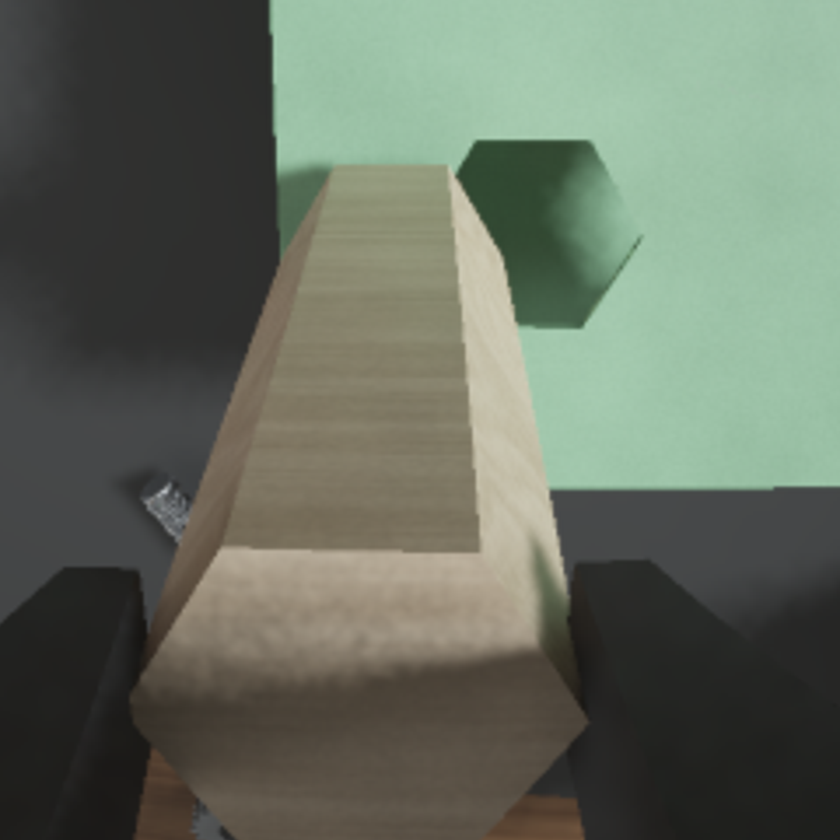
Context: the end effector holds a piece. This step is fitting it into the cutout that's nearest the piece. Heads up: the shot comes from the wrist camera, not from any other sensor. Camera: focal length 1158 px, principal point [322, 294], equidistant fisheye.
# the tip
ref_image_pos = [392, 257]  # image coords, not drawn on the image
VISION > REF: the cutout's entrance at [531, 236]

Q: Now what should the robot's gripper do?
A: Shift the piece 22 mm right and 1 mm toward the camera. Then push it straight in.
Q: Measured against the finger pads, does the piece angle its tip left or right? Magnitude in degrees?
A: right, 4°
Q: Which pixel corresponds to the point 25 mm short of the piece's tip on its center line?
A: [387, 316]
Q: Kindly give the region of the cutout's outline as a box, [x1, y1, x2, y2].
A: [425, 139, 636, 328]
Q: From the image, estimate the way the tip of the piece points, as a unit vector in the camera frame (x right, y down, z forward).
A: [0.08, -0.34, 0.94]
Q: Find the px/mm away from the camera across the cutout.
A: 6.1
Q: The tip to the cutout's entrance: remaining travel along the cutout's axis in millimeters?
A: 4 mm
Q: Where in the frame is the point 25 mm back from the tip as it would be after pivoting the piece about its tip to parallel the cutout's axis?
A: [383, 316]
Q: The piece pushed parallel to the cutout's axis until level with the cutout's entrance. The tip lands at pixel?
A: [393, 250]
